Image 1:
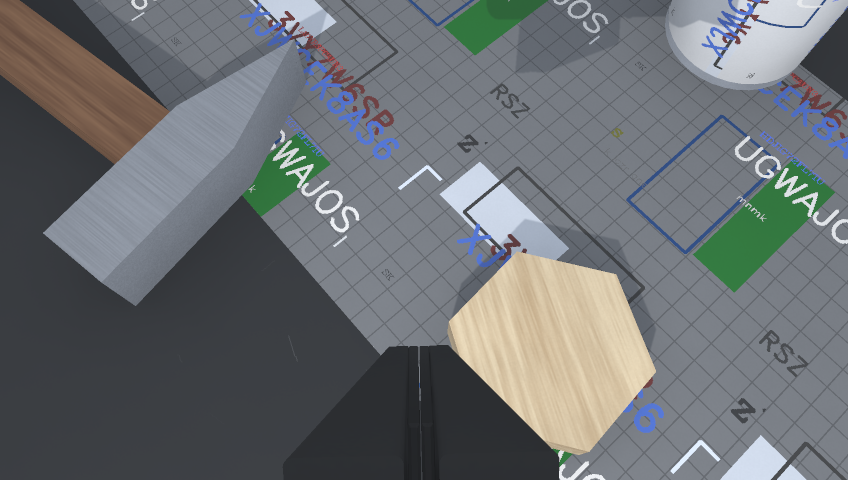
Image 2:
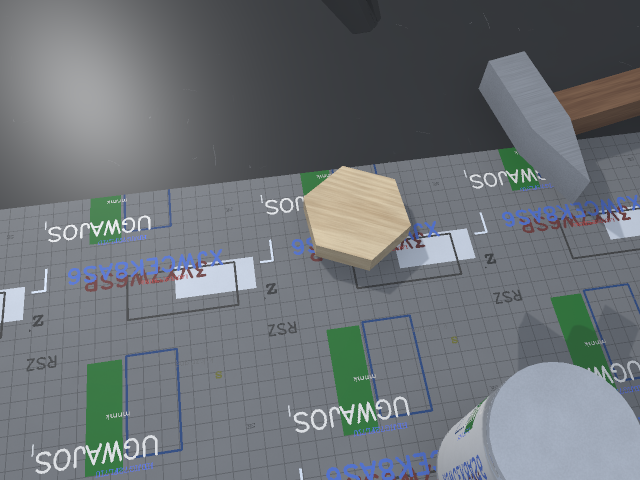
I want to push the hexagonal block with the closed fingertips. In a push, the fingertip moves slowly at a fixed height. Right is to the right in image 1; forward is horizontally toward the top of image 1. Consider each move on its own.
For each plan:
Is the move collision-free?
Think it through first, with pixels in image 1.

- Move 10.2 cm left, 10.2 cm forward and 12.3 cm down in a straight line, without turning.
Path of the gripper's tip: [419, 377] to [181, 186]
Height above the table: 13.1 cm to 0.8 cm
After 15.7 cm, a finger hits the hammer at [189, 192].
Answer: No

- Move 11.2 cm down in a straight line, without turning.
Path of the gripper's tip: [419, 377] to [420, 431]
Height above the table: 13.1 cm to 1.9 cm
Nothing is in the way.
Answer: Yes
